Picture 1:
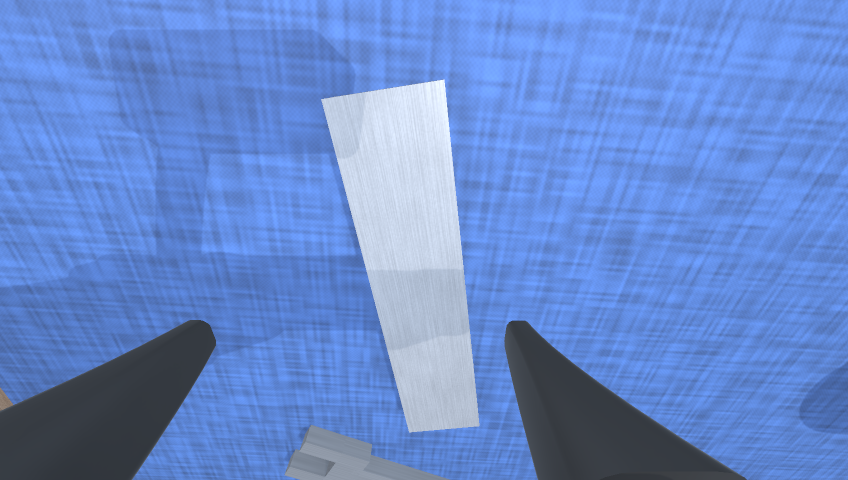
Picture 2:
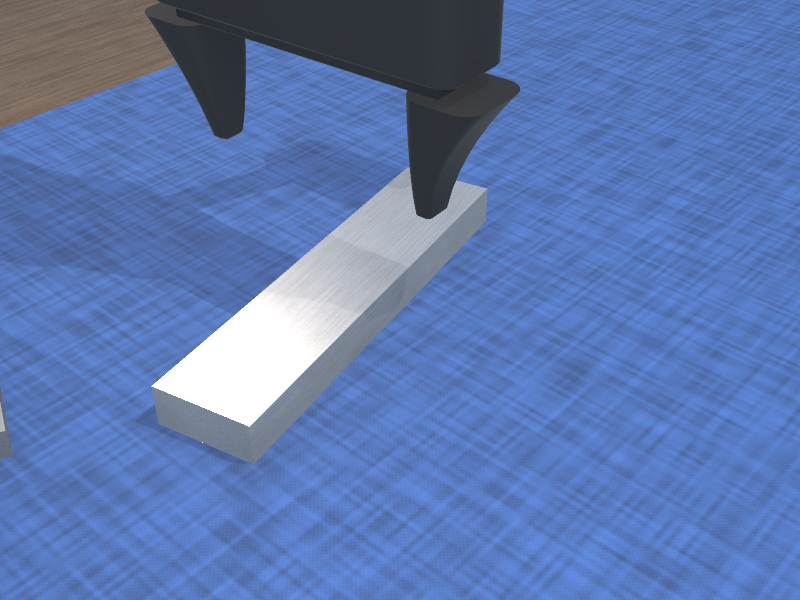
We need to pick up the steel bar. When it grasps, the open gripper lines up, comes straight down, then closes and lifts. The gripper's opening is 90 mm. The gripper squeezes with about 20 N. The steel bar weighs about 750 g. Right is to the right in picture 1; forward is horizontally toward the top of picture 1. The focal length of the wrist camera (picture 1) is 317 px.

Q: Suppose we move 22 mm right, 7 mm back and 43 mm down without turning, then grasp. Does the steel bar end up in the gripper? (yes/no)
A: yes

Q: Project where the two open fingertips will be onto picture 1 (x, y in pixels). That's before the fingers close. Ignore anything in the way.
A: (327, 275) and (532, 275)

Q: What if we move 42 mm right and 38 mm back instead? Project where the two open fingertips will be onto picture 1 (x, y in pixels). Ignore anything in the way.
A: (360, 412) and (608, 413)

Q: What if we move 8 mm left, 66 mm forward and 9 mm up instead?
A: (37, 98) and (517, 99)

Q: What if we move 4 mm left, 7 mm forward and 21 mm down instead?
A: (232, 275) and (484, 276)
